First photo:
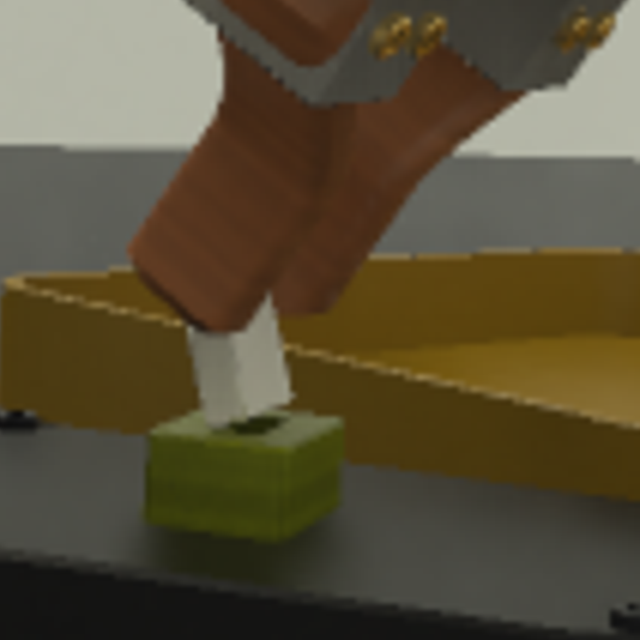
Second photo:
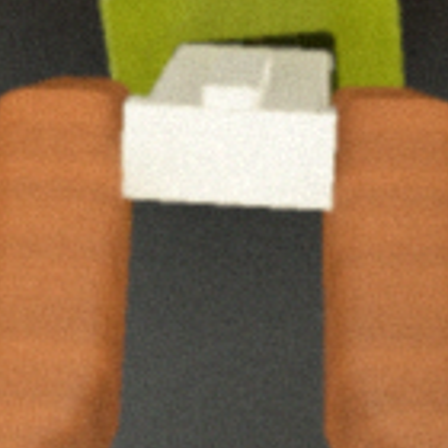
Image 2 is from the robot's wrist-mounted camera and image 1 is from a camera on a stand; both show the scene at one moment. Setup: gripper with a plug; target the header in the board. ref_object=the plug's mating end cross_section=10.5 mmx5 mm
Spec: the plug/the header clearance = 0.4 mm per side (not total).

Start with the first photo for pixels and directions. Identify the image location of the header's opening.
x=249, y=424
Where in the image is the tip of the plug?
x=250, y=413
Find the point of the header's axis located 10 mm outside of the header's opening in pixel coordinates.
x=256, y=324
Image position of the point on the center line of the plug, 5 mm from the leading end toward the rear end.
x=239, y=364
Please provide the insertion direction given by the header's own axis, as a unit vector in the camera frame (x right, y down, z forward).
[-0.07, 1.00, -0.03]
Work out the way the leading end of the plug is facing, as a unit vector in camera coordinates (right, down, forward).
[0.21, 0.98, -0.07]
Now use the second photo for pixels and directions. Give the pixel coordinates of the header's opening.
x=257, y=73
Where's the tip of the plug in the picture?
x=253, y=82
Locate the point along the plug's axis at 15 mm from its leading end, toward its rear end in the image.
x=235, y=135
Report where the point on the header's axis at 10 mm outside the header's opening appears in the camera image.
x=257, y=146
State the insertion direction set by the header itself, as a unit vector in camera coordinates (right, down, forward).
[-0.02, -0.45, 0.89]
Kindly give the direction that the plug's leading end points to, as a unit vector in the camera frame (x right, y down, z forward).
[0.05, -0.19, 0.98]
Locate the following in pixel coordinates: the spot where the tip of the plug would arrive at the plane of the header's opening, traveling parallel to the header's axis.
x=253, y=75
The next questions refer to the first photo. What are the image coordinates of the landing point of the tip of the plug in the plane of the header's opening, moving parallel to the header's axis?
x=249, y=424
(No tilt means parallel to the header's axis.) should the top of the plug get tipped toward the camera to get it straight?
yes
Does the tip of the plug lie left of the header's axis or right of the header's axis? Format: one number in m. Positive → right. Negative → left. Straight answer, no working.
0.0000
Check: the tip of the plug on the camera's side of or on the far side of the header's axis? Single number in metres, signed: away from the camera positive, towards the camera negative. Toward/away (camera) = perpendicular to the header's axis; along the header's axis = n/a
-0.0003
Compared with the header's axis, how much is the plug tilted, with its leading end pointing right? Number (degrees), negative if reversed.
16
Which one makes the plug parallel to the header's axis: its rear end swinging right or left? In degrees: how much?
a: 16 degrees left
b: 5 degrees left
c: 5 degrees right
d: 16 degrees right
d
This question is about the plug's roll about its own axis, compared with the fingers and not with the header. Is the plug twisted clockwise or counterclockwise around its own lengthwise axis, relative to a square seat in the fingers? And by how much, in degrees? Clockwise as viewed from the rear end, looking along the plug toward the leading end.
clockwise, 1 degree
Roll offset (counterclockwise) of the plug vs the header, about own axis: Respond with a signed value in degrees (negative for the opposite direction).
-8
